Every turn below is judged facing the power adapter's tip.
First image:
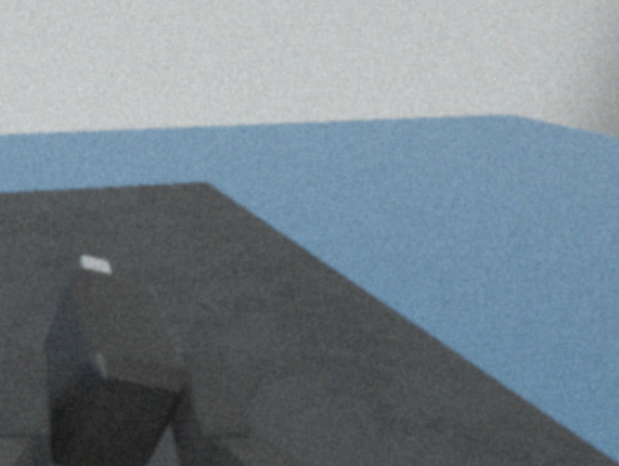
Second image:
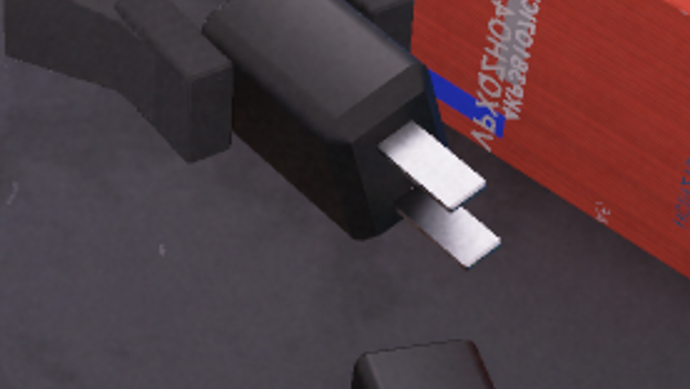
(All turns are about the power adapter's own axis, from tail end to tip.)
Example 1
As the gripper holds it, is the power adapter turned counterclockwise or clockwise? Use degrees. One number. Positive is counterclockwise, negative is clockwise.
16.7
